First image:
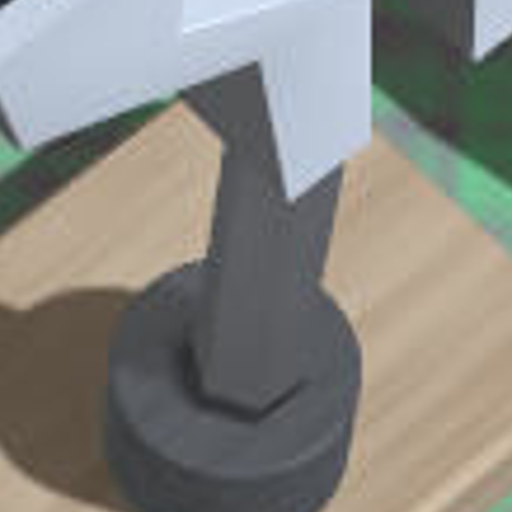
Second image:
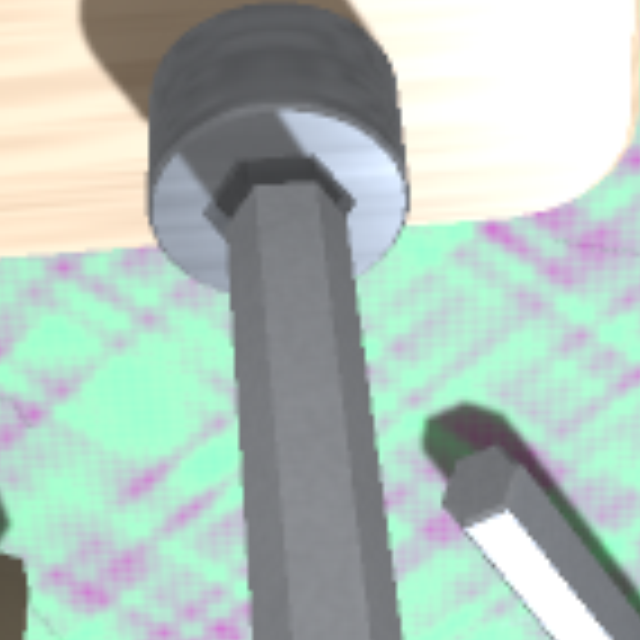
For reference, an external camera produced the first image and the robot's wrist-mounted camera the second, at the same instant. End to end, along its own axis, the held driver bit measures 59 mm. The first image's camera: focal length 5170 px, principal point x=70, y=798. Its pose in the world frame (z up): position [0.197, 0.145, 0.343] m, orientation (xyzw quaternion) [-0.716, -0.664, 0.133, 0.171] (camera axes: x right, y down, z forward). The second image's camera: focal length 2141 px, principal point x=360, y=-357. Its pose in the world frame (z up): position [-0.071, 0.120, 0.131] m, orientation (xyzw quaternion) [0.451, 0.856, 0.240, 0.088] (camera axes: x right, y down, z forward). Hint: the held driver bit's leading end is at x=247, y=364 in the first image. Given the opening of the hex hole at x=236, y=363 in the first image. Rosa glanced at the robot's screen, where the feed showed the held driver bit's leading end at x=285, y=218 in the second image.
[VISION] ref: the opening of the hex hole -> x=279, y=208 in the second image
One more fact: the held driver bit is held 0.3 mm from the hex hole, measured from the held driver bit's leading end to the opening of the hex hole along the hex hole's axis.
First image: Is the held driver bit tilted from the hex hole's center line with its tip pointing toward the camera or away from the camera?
Toward
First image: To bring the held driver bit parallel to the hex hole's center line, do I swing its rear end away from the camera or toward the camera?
Toward
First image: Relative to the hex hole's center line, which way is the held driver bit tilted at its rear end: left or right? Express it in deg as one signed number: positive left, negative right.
-1
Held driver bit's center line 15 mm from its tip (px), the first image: x=267, y=251
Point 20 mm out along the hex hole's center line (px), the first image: x=255, y=217
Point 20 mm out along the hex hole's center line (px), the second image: x=290, y=443
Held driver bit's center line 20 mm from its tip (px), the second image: x=309, y=453
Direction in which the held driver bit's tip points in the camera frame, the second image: [-0.10, -0.48, 0.87]
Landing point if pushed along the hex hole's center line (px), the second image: x=285, y=215
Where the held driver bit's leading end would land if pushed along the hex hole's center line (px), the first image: x=246, y=366
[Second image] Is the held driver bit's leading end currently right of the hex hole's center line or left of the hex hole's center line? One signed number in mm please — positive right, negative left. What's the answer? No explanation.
0
